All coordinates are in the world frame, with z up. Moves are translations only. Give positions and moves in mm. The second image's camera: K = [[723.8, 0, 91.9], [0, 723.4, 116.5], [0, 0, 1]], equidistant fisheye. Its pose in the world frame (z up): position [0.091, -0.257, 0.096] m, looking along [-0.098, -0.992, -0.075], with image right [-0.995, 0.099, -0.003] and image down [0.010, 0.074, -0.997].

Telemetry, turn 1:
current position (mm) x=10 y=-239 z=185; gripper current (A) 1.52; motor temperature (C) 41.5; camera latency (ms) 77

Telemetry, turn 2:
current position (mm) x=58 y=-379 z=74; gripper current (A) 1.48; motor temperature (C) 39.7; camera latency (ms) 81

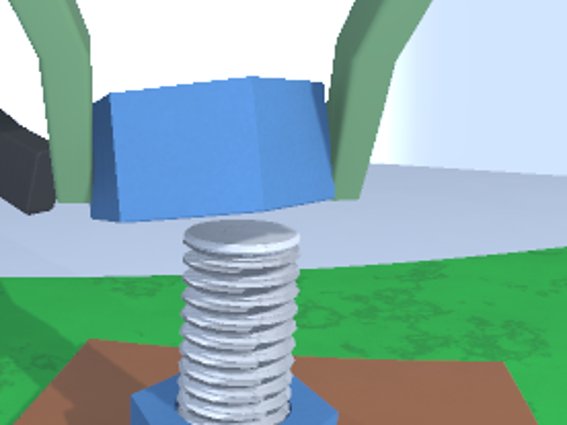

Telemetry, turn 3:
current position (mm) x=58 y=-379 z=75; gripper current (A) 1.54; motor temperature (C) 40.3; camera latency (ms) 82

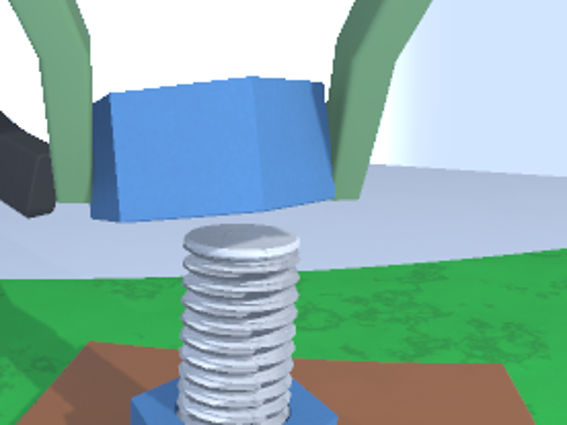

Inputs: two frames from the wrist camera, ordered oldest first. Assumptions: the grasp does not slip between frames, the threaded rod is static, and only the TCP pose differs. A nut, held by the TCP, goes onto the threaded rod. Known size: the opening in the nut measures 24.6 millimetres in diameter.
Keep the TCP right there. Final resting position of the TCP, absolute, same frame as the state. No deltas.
x=58 y=-379 z=75
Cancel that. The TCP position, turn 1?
x=10 y=-239 z=185
